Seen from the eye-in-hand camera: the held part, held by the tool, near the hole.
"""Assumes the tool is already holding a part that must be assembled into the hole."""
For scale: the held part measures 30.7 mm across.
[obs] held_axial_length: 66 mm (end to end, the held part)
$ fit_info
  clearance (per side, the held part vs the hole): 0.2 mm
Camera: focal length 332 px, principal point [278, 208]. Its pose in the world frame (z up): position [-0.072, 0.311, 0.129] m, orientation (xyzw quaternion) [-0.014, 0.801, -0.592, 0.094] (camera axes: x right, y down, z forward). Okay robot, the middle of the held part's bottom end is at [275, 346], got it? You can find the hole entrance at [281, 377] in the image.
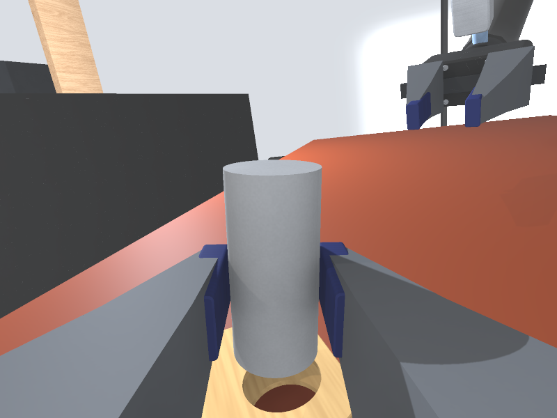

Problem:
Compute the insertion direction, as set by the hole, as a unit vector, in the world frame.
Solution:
[0.00, 0.00, -1.00]
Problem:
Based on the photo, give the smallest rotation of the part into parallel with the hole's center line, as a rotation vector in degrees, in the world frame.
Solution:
[-1, 7, 0]
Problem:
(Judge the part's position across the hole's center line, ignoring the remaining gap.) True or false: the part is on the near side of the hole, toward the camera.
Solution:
True
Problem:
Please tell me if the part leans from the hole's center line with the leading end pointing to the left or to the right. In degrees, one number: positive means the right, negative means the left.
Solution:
-7
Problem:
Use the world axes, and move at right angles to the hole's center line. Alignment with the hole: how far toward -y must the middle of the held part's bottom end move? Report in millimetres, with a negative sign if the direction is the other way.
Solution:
+3.5
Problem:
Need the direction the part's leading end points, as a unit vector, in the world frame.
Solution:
[0.12, 0.02, -0.99]
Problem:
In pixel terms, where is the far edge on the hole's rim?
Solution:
[277, 351]
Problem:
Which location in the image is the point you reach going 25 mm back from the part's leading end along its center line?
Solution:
[274, 285]
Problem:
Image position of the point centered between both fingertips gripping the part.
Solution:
[274, 268]
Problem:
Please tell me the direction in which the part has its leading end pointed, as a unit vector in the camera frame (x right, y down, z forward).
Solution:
[0.01, 0.96, 0.28]
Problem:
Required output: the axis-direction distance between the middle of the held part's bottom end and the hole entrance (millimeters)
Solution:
17.8 mm
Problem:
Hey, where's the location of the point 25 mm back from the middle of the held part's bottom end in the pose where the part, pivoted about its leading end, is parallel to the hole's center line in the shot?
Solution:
[265, 286]
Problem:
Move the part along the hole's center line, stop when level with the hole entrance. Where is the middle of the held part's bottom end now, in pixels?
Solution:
[281, 384]
